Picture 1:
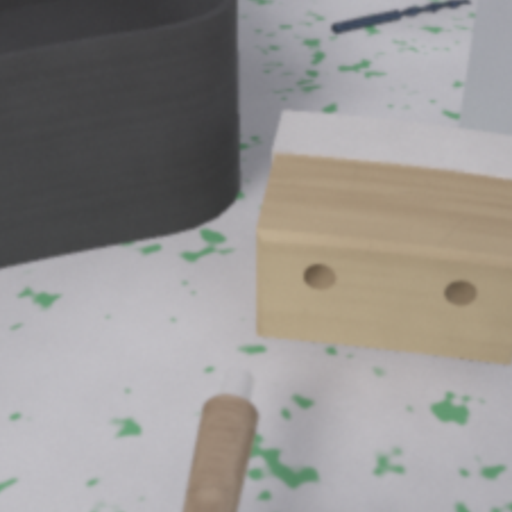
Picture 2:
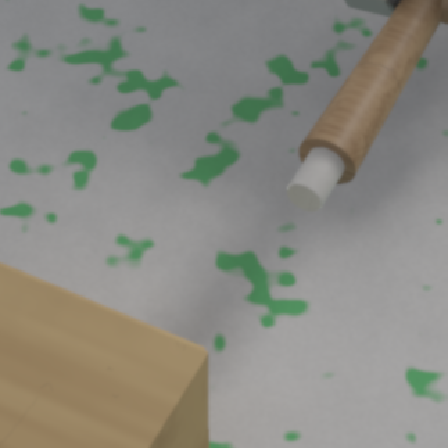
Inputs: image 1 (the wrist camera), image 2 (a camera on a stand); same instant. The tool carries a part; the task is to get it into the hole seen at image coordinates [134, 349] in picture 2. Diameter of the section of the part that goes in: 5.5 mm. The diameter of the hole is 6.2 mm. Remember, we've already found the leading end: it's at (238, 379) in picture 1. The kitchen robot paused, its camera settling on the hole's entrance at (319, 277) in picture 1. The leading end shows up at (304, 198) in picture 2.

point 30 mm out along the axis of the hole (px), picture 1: (302, 391)
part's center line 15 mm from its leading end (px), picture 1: (222, 451)
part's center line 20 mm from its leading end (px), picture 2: (363, 103)
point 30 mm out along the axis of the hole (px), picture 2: (233, 196)
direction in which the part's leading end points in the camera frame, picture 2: [-0.51, 0.69, -0.52]
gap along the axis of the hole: 31.8 mm
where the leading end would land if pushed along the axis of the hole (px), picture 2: (200, 363)
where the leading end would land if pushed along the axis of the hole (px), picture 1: (265, 258)
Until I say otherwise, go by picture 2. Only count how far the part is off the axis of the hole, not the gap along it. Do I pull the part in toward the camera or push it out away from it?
Push it out away from the camera, 6.5 mm.
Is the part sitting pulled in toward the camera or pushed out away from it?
Pulled in toward the camera, 6.5 mm.
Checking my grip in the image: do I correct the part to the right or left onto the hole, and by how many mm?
Left, 8.5 mm
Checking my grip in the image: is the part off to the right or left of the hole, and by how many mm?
Right, 8.5 mm
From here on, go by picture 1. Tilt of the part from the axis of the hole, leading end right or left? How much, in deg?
0°
